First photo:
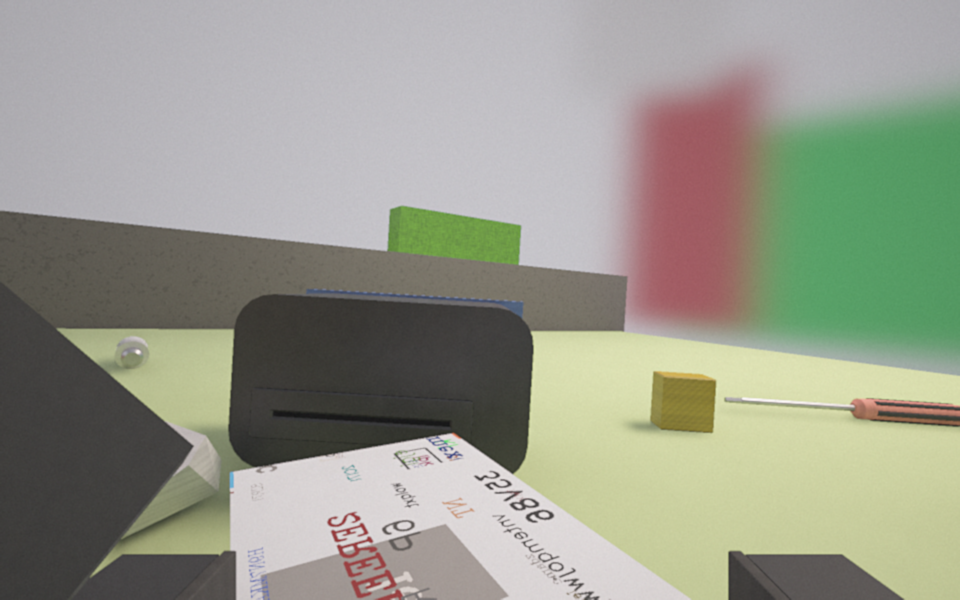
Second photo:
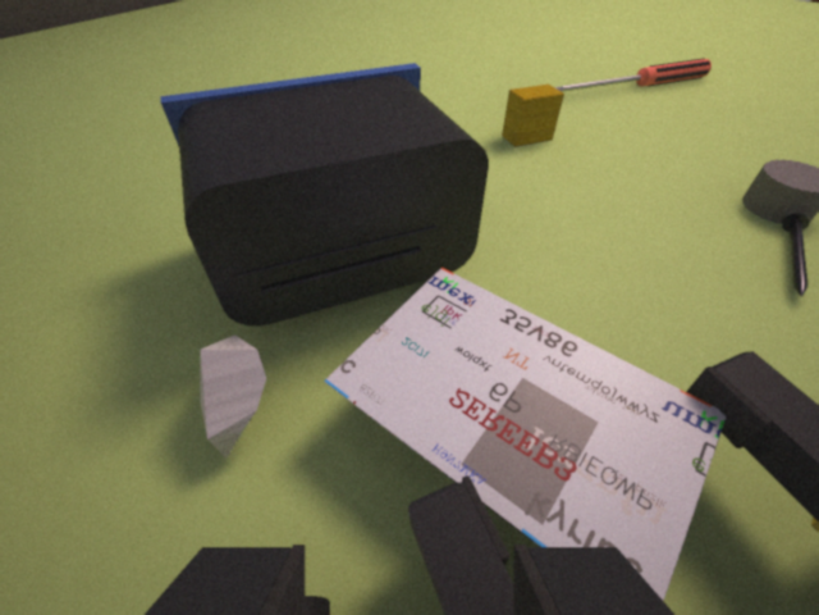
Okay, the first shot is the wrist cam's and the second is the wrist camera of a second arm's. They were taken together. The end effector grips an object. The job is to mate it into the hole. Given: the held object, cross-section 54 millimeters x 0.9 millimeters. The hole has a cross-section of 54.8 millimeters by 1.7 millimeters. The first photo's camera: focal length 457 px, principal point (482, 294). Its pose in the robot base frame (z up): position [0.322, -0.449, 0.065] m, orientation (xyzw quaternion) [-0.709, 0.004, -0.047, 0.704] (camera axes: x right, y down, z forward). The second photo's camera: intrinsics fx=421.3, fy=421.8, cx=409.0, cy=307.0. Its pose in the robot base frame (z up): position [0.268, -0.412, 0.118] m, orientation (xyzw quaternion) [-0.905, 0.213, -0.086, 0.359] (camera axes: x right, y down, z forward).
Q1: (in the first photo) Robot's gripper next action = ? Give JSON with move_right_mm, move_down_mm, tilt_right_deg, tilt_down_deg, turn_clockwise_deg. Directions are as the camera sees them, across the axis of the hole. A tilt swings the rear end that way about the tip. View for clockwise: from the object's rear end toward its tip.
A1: {"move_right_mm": -5.7, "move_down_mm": -0.5, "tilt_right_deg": -29, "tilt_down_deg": -2, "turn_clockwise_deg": 3}
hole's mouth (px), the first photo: (360, 419)
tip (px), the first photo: (354, 452)
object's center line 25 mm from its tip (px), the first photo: (384, 494)
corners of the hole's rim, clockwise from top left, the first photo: (274, 411), (447, 422), (447, 427), (273, 417)
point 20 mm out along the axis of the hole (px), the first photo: (340, 440)
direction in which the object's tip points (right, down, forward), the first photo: [-0.48, -0.03, 0.87]
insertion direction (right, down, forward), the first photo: [0.00, 0.00, 1.00]
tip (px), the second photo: (389, 319)
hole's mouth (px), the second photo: (345, 268)
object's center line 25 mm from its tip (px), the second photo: (458, 361)
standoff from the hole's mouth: 27.0 mm
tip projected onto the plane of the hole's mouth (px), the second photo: (361, 264)
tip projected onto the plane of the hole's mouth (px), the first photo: (379, 421)

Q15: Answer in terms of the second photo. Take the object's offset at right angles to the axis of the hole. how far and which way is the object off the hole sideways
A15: 5.5 mm right

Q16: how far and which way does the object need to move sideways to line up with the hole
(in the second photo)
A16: 5.5 mm left

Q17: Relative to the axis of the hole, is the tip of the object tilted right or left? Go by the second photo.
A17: left

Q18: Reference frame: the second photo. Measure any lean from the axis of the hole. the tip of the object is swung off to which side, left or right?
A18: left
